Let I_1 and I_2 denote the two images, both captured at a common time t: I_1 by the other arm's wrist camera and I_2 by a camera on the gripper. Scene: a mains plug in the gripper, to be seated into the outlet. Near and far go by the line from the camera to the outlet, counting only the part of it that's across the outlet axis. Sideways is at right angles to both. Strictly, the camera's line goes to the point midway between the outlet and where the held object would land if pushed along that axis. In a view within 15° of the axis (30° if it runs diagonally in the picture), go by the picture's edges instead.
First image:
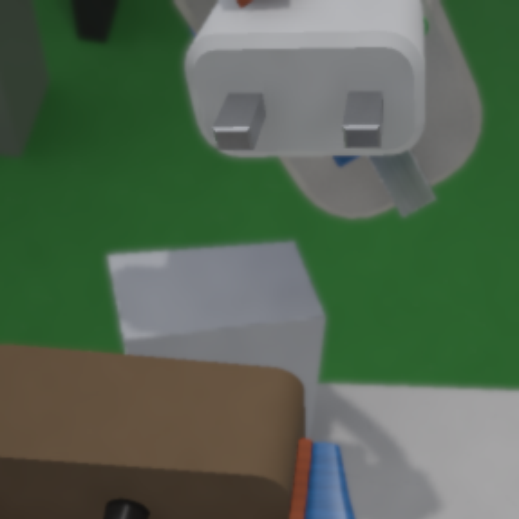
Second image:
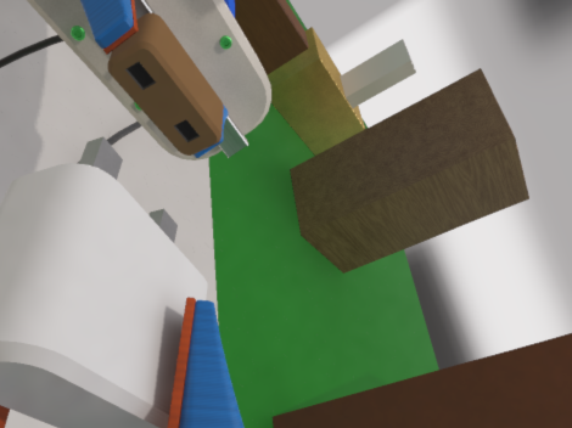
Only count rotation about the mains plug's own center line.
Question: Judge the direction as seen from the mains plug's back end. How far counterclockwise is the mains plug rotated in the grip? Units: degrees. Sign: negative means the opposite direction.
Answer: 26
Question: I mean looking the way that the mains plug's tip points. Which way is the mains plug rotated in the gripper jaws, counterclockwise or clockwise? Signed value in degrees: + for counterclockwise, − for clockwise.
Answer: 26
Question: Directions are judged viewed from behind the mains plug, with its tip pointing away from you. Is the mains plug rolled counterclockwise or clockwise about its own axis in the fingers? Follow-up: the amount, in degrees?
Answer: 26 degrees counterclockwise
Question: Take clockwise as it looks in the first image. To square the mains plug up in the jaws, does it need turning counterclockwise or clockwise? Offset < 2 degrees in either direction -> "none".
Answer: counterclockwise
